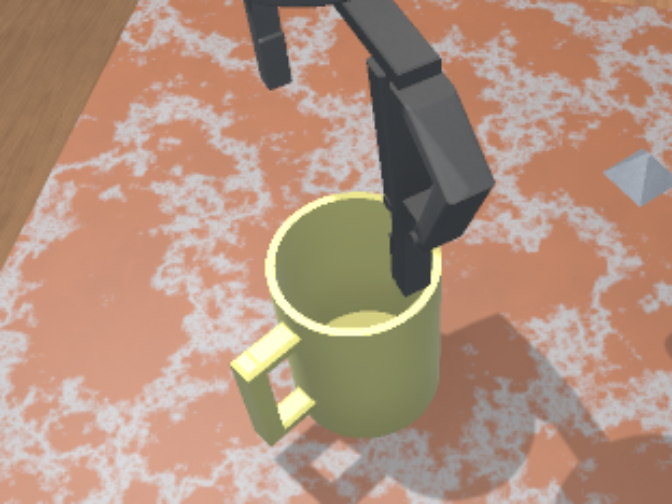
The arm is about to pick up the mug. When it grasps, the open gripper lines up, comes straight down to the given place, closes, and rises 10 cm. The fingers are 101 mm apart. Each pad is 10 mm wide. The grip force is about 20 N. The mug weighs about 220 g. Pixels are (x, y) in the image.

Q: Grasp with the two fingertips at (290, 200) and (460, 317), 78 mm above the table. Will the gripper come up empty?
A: No
